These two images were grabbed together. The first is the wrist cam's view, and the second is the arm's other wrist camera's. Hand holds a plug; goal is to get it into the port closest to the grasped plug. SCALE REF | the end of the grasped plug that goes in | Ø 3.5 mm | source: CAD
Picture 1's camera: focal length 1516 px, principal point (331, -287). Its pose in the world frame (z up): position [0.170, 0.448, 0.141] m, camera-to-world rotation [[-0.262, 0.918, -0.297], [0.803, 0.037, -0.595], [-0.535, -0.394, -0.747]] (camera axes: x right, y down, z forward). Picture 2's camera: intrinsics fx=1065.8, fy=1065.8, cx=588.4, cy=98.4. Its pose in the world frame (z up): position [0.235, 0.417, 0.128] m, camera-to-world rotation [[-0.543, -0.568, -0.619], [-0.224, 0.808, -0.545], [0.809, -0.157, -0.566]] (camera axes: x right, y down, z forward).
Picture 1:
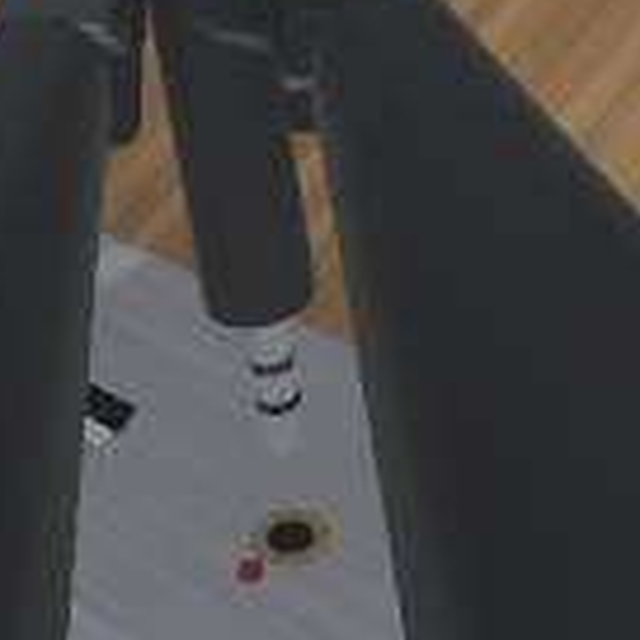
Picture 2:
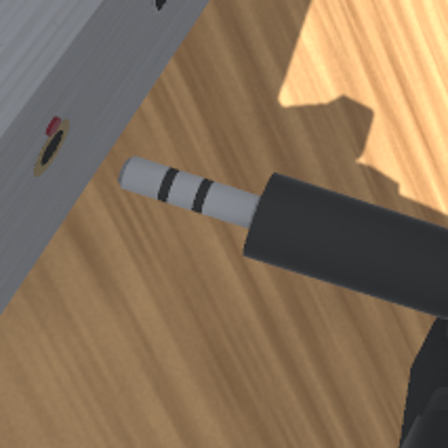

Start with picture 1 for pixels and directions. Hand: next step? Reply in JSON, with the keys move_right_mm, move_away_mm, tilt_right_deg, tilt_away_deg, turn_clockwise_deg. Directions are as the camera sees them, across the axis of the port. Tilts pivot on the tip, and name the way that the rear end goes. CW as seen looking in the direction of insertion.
{"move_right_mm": 0.0, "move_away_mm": -2.4, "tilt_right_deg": 7, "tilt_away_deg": 1, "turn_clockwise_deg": 0}
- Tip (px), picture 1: (287, 445)
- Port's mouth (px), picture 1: (290, 537)
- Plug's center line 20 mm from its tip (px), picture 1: (248, 225)
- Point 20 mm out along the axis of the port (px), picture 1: (282, 313)
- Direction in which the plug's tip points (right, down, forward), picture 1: [0.15, 0.97, 0.21]
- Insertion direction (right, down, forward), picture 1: [0.03, 0.98, 0.20]
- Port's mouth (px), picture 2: (51, 147)
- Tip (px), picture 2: (123, 170)
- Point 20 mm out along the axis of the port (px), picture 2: (244, 232)
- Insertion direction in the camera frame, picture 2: [-0.88, -0.44, -0.17]
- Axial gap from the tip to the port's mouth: 6.5 mm
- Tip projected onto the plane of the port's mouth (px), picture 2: (60, 142)
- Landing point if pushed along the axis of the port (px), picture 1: (290, 515)

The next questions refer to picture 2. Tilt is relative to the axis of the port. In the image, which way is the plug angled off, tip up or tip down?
Tip down

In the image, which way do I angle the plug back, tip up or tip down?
Tip up
